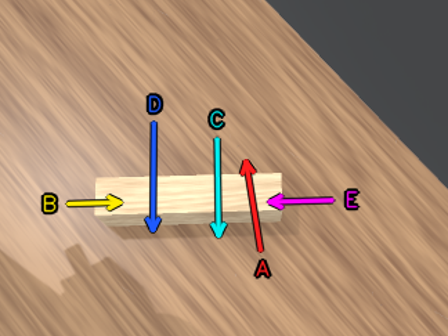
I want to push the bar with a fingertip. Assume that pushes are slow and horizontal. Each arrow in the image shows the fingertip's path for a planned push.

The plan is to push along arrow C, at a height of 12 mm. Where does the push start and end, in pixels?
From (217, 139) to (218, 235)

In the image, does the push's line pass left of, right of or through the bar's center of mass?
Right of it

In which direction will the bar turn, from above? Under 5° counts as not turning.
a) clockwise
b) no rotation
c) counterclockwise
a
